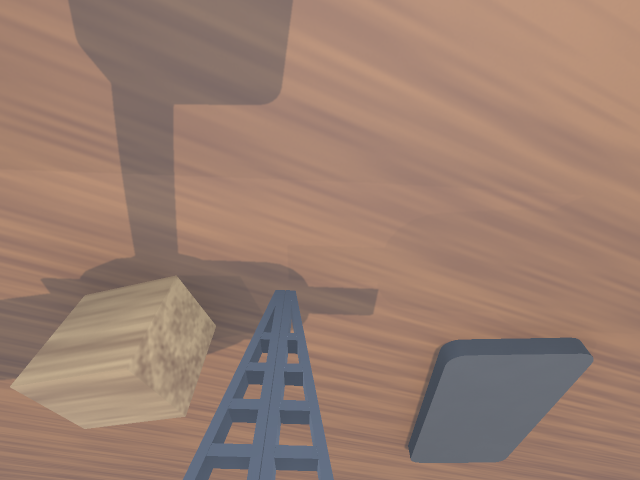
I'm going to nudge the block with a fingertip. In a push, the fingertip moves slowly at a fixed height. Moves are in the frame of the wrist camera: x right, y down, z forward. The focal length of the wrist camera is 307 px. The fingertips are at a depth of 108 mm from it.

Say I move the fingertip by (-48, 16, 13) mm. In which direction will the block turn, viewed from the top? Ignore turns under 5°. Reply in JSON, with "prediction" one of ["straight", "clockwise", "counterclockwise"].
{"prediction": "straight"}

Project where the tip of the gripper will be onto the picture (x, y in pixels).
(166, 331)

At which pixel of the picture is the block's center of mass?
(131, 351)

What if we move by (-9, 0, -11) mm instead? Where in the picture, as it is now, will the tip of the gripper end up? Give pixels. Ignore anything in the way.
(252, 303)
